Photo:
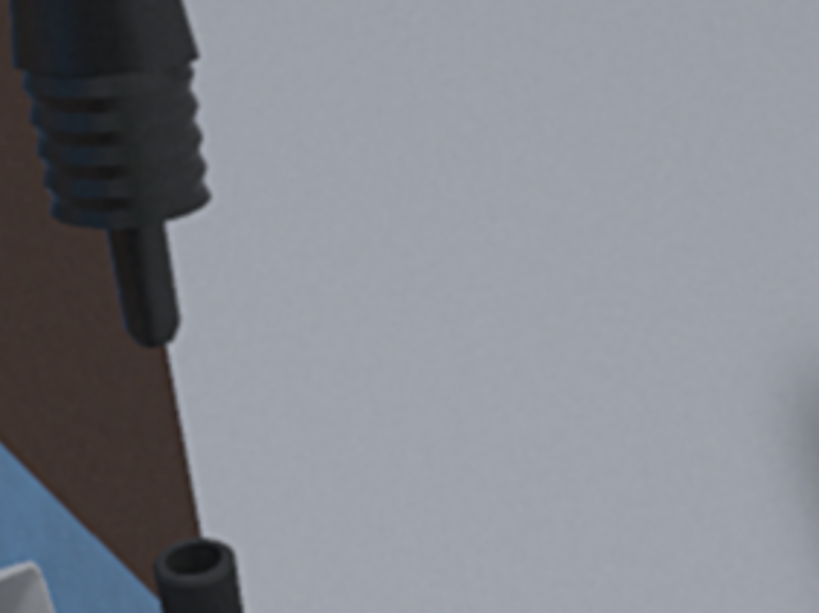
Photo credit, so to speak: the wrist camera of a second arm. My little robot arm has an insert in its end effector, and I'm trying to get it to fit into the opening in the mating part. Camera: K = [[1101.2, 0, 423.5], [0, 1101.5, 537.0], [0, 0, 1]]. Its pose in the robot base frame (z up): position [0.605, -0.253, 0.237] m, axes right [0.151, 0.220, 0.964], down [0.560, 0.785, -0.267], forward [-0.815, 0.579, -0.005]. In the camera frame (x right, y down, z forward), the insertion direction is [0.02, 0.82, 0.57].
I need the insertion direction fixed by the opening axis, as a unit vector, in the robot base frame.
[0.00, 0.98, -0.20]
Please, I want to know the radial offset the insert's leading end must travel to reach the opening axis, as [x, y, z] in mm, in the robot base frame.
[0.0, 0.0, 0.0]
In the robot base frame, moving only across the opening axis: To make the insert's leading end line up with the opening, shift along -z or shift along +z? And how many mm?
0.0 mm
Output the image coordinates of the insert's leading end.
[155, 339]
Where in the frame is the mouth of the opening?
[194, 558]
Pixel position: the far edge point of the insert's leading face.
[154, 331]
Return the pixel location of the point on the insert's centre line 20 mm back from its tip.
[110, 83]
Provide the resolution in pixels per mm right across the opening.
10.9
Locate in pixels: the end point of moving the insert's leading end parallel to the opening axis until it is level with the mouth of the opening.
[194, 558]
